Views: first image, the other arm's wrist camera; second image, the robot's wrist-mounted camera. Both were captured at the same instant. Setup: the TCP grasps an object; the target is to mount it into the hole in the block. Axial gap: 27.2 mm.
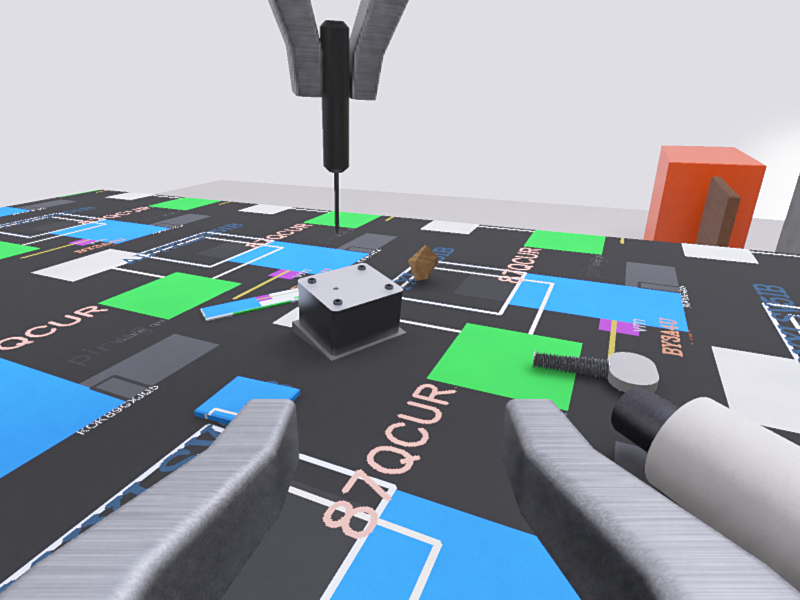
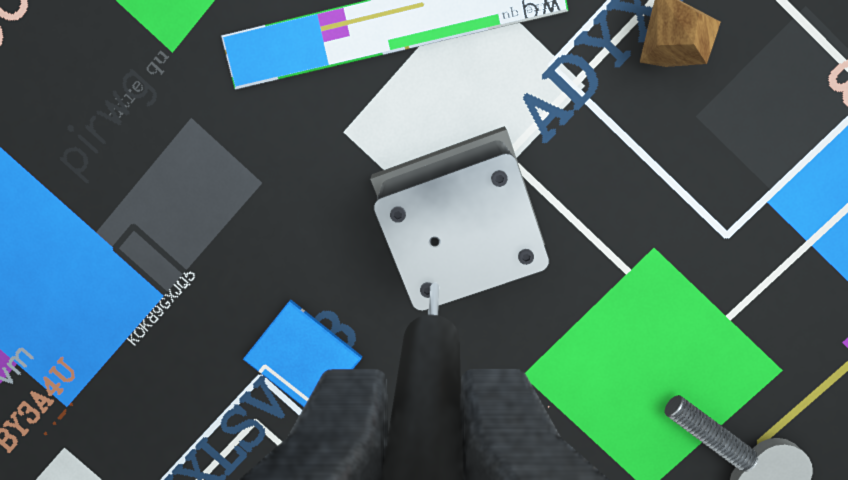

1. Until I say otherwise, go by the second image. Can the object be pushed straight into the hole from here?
No. Move the object 1.0 mm toward the camera. Then slide it straight in.
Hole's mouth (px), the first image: [335, 288]
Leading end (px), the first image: [337, 234]
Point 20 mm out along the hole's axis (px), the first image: [336, 248]
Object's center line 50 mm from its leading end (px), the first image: [335, 111]
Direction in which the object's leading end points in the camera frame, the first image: [-0.06, 0.86, 0.51]
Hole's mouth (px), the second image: [434, 242]
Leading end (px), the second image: [435, 282]
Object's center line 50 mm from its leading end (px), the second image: [427, 401]
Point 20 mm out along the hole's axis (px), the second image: [435, 267]
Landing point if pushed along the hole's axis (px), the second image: [434, 245]
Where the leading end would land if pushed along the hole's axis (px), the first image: [336, 289]
